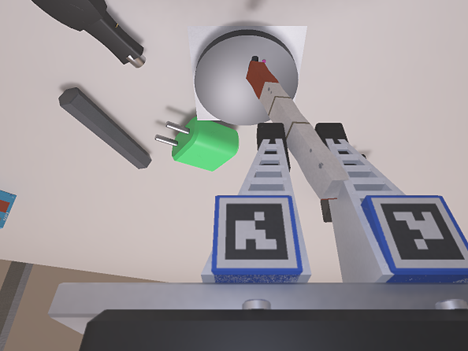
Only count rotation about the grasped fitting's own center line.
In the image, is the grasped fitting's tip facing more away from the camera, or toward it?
away

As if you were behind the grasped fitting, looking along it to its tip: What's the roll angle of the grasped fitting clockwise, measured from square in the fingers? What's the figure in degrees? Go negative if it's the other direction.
14
